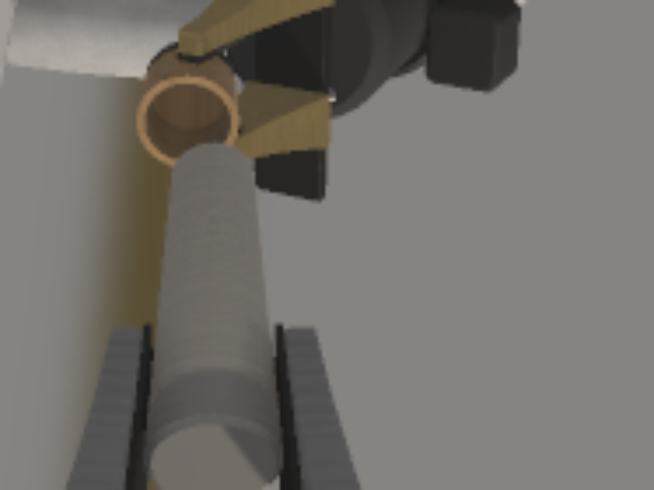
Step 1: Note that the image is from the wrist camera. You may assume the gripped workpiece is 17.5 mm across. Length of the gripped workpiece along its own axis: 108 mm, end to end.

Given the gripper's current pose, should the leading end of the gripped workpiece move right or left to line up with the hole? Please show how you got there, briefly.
Leading end at [213, 139], hole at [187, 123]
Gap along the axis ≈ 8.0 mm
Pushed straight in, it lands at [213, 126]
Its miss has a component of 25.9 px right
Scale that way ≈ 4.18 px/mm
Offset = 25.9 / 4.18 = 6.2 mm
Answer: Left
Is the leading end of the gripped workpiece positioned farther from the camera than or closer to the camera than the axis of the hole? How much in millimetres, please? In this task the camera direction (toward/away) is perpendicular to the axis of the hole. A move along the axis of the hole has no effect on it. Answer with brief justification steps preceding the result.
Leading end at [213, 139], hole at [187, 123]
Gap along the axis ≈ 8.0 mm
Pushed straight in, it lands at [213, 126]
Its miss has a component of 2.0 px farther from the camera
Scale that way ≈ 3.75 px/mm
Offset = 2.0 / 3.75 = 0.5 mm
Answer: 0.5 mm farther
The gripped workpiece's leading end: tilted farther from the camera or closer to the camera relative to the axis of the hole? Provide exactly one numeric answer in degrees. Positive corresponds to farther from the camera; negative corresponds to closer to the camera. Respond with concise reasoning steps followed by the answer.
Leading end at [213, 139]
50 mm back along its center line: [213, 247]
If it were straight, that would be at [213, 247]
The difference has a component of 0.0 px closer to the camera
At about 4.56 px/mm, that's 0.0 / 4.56 = 0.0 mm
Its tail end leans asin(0.0 / 50) = 0° that way
Answer: 0
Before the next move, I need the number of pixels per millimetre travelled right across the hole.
4.2
